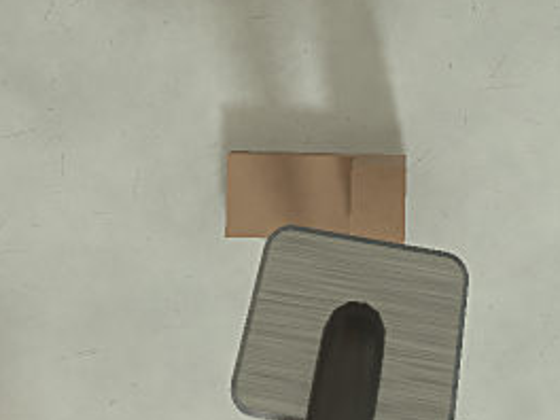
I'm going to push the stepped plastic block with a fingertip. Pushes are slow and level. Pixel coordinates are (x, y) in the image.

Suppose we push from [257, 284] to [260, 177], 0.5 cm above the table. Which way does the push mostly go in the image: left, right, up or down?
up

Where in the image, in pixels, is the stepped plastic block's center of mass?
[341, 199]

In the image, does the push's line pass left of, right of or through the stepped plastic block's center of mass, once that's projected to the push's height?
Left of it

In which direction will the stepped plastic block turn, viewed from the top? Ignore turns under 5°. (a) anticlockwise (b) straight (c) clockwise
c
